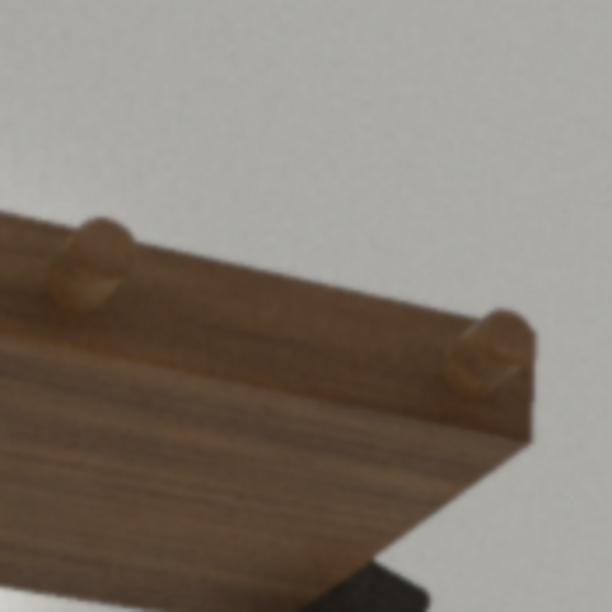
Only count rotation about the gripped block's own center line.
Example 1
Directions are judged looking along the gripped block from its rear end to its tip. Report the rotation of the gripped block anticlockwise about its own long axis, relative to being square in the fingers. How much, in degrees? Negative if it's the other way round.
-19
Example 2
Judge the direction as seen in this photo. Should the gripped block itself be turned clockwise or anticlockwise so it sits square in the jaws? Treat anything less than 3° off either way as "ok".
Clockwise
